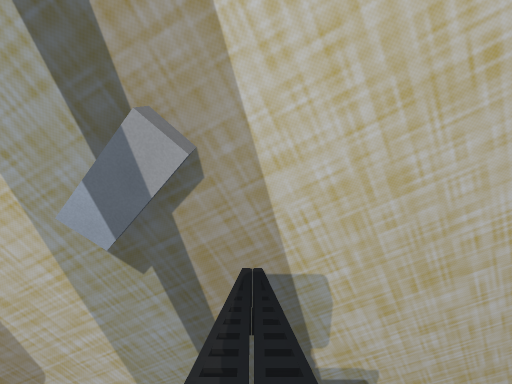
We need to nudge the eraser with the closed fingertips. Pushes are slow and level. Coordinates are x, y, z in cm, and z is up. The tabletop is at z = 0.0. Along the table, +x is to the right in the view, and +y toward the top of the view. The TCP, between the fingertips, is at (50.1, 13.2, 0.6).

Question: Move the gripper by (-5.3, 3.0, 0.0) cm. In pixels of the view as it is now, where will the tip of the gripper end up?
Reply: (114, 216)

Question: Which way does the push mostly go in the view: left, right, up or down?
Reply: left

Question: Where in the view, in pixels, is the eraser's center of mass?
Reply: (126, 182)

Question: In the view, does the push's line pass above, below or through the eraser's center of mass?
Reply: Below it

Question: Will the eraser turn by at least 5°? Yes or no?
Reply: Yes
